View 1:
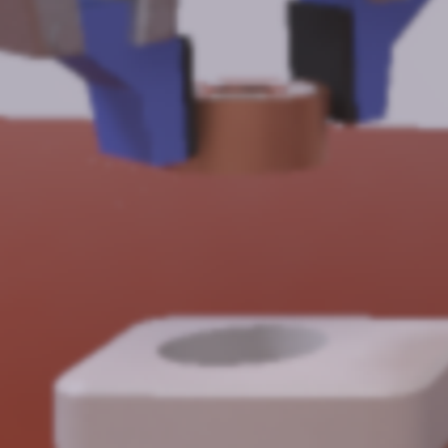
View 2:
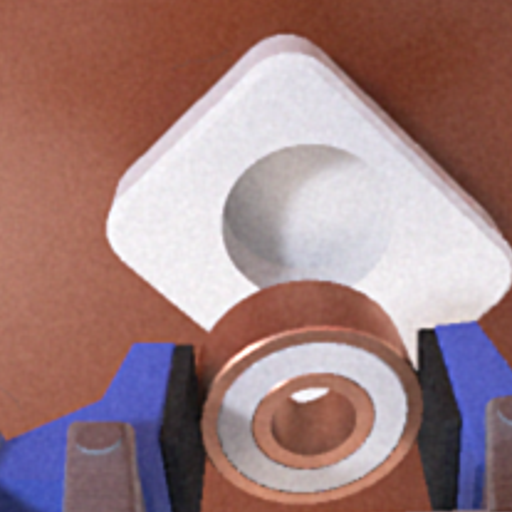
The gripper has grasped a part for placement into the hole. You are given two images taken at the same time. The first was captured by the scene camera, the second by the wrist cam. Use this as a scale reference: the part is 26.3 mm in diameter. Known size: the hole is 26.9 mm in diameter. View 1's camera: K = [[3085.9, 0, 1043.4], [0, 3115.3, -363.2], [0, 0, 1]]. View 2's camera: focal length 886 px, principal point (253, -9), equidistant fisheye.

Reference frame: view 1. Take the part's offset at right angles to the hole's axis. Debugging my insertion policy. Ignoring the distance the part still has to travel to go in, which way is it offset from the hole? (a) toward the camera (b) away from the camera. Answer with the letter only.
a

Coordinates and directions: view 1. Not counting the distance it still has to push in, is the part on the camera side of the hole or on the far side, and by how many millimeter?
On the camera side, 7.1 mm.

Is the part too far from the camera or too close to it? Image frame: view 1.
Too close to the camera, by 7.1 mm.

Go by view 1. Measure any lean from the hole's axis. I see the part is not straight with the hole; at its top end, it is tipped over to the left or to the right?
It is tipped to the right.

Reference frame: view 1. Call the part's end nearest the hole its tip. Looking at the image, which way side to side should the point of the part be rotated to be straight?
Right

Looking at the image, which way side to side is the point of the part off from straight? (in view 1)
Left
